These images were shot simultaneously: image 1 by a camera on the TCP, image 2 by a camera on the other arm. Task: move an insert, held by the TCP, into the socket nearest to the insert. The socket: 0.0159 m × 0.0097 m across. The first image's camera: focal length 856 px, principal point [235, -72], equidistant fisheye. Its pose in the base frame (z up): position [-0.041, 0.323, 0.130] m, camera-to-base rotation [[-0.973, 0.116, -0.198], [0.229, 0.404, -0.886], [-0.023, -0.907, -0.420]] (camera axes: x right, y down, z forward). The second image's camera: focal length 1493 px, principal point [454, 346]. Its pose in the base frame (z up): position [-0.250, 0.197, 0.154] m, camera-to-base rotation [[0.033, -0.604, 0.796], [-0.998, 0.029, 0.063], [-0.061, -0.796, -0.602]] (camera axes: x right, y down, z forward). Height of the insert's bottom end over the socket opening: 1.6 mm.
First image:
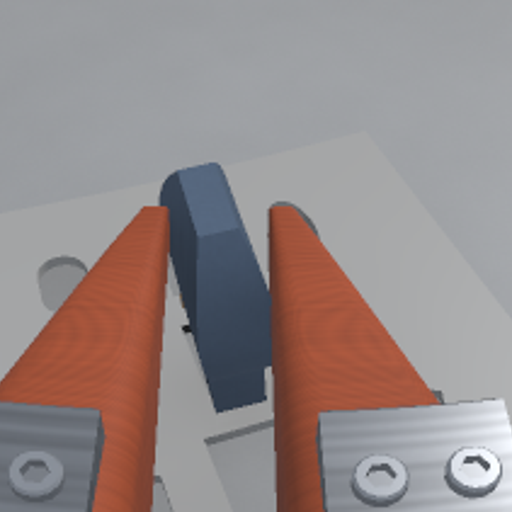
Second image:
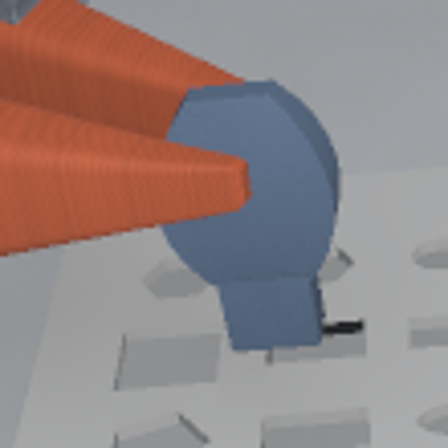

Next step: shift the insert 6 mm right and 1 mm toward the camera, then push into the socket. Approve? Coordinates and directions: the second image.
Not yet. Swing the insert's top 2° right and 4° toward the camera, pivoting on its tip. Roll it 4° counterclockwise, as seen from its top. Then make that move, and guide it straight in.

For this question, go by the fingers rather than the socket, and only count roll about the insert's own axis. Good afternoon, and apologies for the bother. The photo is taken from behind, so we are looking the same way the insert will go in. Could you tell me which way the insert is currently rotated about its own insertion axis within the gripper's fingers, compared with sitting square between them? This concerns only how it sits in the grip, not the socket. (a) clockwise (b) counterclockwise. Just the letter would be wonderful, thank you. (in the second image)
b

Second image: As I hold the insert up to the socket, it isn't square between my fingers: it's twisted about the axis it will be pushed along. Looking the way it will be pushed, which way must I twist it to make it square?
Clockwise

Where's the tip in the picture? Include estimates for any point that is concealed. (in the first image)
[230, 373]

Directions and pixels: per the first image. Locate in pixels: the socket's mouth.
[221, 352]

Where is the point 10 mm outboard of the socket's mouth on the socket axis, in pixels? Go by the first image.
[219, 316]

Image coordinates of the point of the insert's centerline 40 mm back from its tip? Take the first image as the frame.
[208, 213]

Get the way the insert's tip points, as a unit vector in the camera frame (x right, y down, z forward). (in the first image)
[0.07, 0.88, 0.47]

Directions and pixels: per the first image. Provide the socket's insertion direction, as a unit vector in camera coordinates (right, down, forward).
[0.02, 0.91, 0.42]

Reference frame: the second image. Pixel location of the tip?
[279, 335]

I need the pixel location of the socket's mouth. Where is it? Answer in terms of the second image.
[316, 341]

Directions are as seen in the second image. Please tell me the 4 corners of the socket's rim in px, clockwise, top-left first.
[269, 328], [365, 320], [366, 355], [267, 364]

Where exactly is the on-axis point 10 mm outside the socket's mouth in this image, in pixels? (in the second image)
[309, 291]

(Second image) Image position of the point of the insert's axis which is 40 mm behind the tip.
[232, 109]

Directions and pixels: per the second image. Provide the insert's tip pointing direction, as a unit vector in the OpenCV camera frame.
[0.11, 0.83, 0.55]

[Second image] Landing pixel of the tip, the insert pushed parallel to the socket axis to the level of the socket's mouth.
[281, 343]

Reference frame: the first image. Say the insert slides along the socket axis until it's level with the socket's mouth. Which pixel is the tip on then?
[230, 379]

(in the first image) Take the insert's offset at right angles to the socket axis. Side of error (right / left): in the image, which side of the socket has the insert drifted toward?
Right

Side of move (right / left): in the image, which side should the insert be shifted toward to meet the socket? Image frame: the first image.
Left
